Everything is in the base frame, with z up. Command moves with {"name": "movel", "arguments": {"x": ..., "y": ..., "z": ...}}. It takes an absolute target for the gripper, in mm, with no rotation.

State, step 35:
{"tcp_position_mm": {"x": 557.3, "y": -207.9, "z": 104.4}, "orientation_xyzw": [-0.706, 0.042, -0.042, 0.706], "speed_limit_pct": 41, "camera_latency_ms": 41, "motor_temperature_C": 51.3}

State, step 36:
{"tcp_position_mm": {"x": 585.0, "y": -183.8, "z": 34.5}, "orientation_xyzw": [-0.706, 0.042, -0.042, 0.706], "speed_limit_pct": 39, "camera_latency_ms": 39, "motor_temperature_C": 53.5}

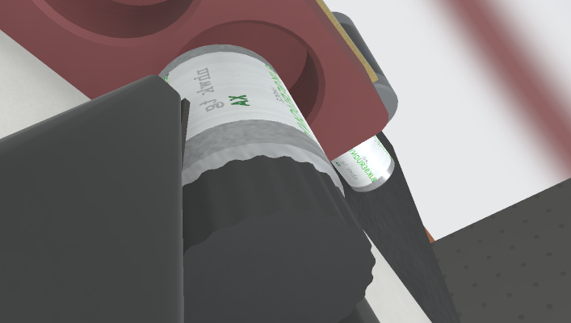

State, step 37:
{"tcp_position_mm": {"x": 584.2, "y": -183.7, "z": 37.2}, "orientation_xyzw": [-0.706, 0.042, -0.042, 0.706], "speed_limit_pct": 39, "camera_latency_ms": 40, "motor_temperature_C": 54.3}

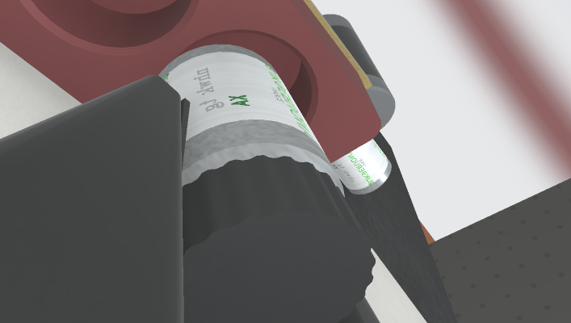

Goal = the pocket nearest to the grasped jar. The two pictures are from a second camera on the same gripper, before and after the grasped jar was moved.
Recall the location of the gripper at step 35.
{"x": 557.3, "y": -207.9, "z": 104.4}
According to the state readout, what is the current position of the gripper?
{"x": 584.2, "y": -183.7, "z": 37.2}
